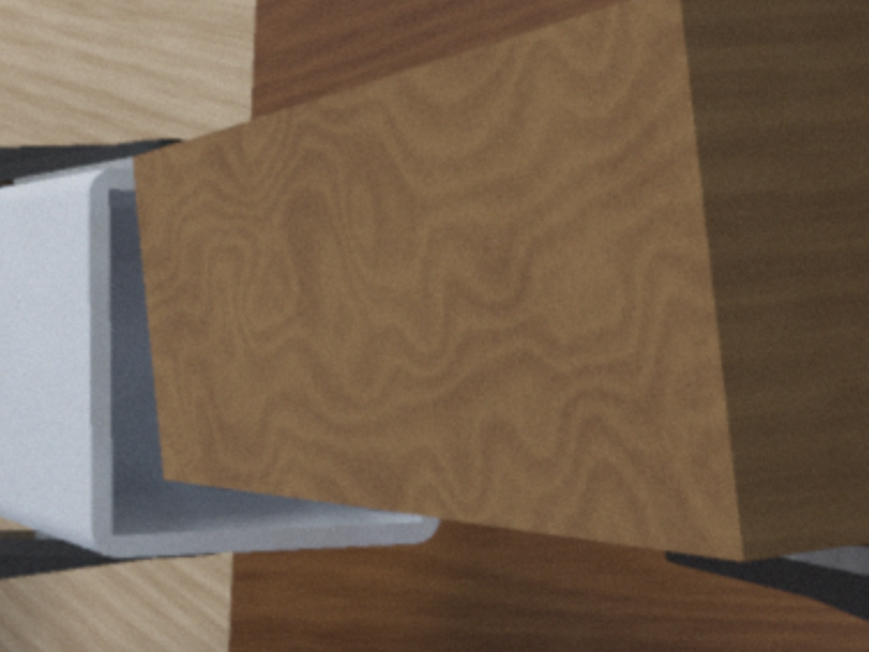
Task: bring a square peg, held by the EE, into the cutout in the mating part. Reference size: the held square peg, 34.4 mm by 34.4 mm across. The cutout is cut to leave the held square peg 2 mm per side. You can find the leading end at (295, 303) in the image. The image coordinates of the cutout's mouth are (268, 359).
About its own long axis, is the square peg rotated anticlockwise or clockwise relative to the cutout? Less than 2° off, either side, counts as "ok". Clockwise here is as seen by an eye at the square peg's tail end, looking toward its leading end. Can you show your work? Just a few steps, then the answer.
Across its leading end, its midline runs from (279, 146) to (311, 461)
Matched to the cutout, that would run from (290, 146) to (300, 462)
So it's rolled about 5° anticlockwise
So: anticlockwise
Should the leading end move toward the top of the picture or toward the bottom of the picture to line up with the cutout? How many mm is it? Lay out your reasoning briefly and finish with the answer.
Leading end at (295, 303), cutout at (268, 359)
Gap along the axis ≈ 9.5 mm
Pushed straight in, it lands at (257, 303)
Its miss has a component of 55.4 px toward the top of the picture
Scale that way ≈ 8.8 px/mm
Offset = 55.4 / 8.8 = 6.3 mm
So: down, 6.3 mm
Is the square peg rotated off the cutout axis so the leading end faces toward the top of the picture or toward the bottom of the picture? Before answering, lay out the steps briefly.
Leading end at (295, 303)
50 mm back along its center line: (557, 281)
If it were straight, that would be at (567, 305)
The difference has a component of 23.3 px toward the top of the picture
At about 11.99 px/mm, that's 23.3 / 11.99 = 1.9 mm
Its tail end leans asin(1.9 / 50) = 2° that way, so its leading end points toward the bottom of the picture
So: down
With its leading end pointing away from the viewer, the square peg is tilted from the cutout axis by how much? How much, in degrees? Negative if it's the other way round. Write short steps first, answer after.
If it were straight, the square peg would be seen about 26° from end-on
It's seen about 26° from end-on
Its tail end leans 26 - 26 = 0°
So: 0
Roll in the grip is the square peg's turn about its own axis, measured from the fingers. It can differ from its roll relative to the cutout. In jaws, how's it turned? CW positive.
-5°
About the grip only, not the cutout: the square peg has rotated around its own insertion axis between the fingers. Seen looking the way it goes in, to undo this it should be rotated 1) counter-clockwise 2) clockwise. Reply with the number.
2
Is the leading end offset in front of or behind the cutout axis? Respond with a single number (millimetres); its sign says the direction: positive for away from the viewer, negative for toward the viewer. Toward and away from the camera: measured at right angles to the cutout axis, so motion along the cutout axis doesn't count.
-1.6
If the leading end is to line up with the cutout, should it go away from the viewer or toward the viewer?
away
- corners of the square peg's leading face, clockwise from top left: (132, 157), (420, 136), (452, 444), (164, 479)
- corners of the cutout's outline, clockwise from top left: (108, 189), (416, 192), (421, 521), (112, 535)
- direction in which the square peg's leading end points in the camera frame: [-0.26, 0.07, 0.96]
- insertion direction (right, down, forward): [-0.28, 0.03, 0.96]
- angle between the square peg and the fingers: 4°
